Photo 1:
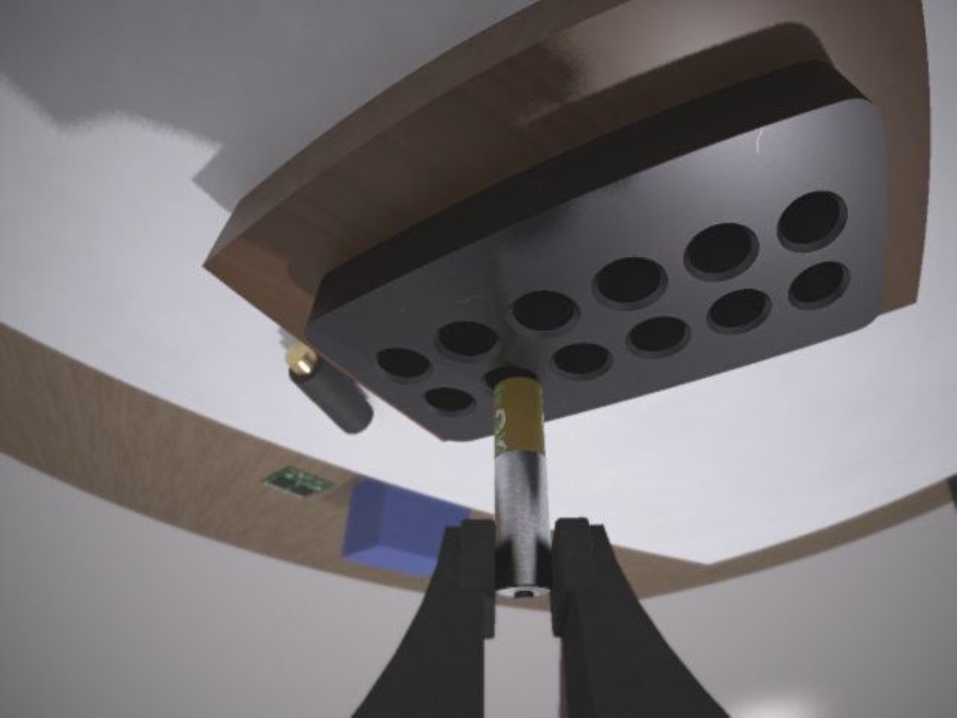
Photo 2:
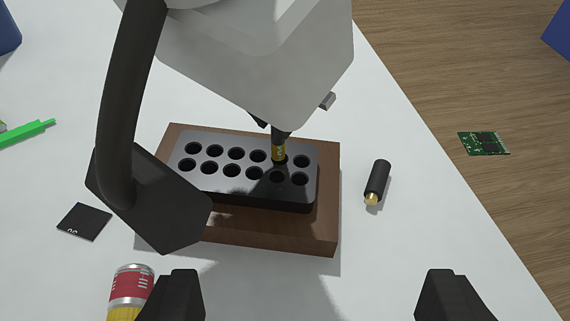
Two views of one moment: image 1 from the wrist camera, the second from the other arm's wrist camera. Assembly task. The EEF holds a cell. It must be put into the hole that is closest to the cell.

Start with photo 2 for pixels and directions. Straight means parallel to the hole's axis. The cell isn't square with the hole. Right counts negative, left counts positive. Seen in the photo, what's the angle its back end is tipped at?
3°

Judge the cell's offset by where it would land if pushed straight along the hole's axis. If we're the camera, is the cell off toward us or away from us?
away from us

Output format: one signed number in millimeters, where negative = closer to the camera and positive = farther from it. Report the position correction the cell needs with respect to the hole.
-1

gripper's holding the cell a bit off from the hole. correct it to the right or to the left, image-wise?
to the right
